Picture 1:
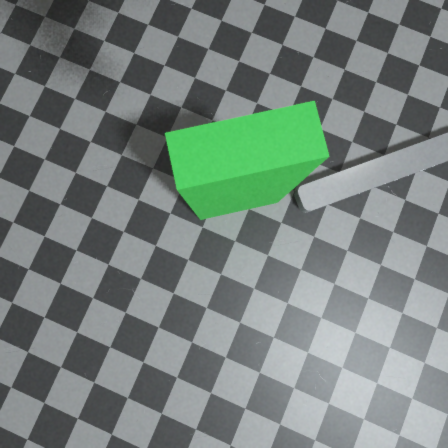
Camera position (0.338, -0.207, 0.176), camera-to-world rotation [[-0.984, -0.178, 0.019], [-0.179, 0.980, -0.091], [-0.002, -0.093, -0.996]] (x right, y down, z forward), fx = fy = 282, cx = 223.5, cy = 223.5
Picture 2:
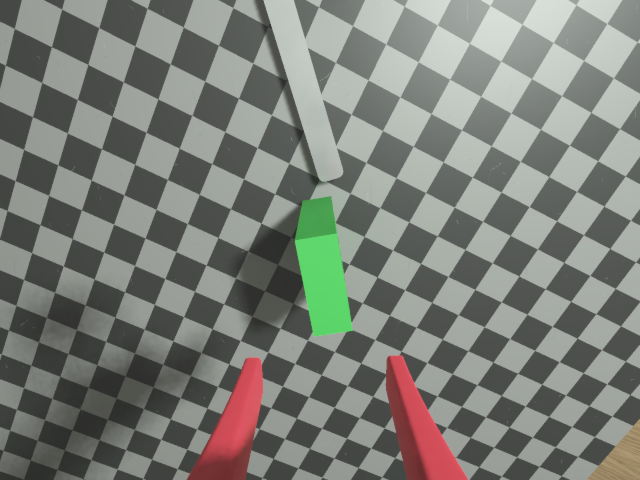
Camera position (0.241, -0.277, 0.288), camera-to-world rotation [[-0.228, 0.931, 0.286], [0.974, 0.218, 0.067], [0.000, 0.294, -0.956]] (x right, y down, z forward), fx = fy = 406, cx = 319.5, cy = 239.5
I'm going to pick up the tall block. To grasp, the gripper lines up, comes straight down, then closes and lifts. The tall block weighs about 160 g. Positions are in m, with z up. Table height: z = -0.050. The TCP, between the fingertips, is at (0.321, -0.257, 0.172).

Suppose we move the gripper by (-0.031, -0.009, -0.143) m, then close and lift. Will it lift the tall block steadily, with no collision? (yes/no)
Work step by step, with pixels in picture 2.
Open fingertips: (287, 196) and (350, 195)
Their height above the table: 0.079 m
Way in: clear.
Between the pads: nothing. They close 0.008 m to the side of it.
Answer: no

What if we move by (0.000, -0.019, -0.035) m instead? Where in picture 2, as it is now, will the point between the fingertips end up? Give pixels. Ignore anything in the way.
(277, 312)

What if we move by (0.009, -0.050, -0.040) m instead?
(203, 310)
